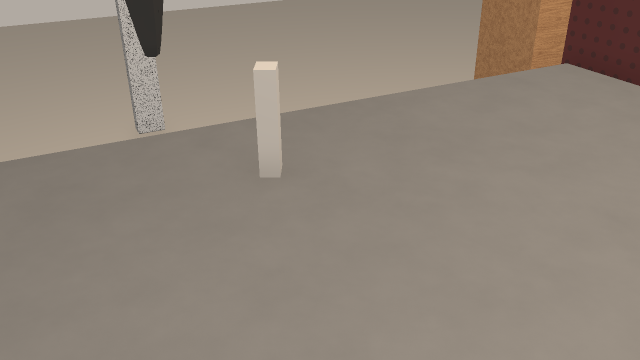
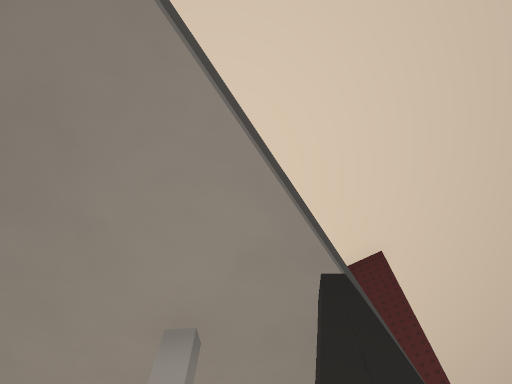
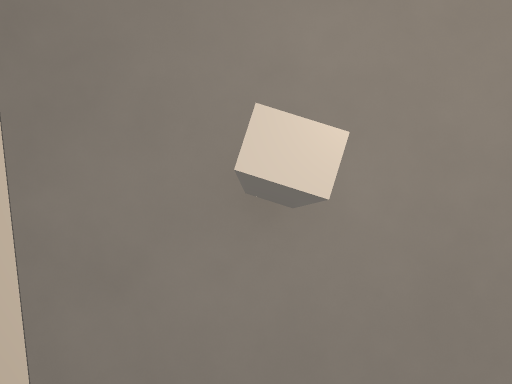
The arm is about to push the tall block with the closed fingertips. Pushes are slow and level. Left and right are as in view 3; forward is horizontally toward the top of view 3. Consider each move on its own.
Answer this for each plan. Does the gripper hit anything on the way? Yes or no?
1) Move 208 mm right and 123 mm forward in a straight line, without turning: Yes
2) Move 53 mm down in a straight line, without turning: No
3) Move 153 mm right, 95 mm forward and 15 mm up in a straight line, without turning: Yes
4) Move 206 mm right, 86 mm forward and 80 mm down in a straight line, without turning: Yes
